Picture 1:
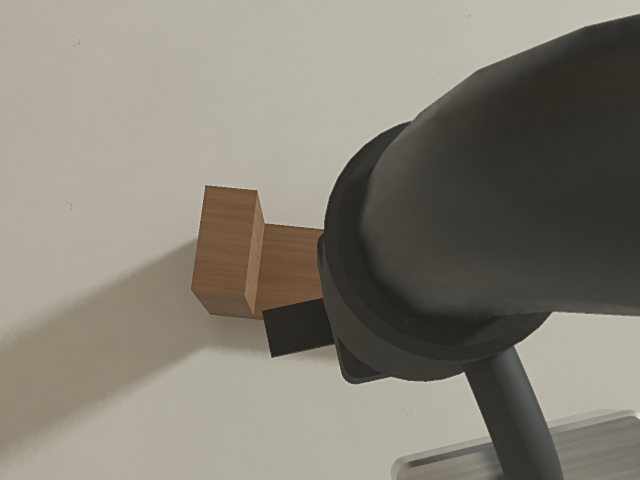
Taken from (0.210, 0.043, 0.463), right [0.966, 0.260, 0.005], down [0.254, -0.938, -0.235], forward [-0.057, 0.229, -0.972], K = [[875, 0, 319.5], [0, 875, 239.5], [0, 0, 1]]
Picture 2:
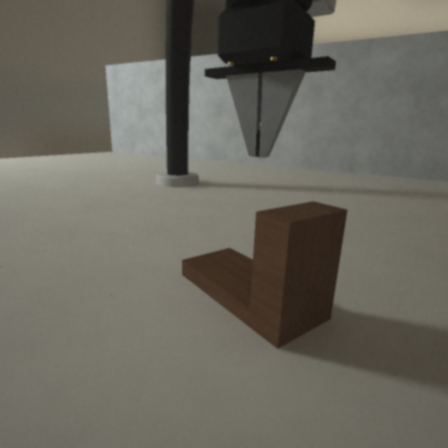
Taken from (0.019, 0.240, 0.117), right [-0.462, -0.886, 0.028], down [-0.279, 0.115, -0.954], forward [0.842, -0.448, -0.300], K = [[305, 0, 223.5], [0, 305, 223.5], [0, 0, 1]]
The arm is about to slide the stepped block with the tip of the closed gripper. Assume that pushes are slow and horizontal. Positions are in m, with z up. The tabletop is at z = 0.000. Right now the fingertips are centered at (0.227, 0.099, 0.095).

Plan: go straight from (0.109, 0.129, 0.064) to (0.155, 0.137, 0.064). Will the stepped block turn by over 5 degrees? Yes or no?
Yes
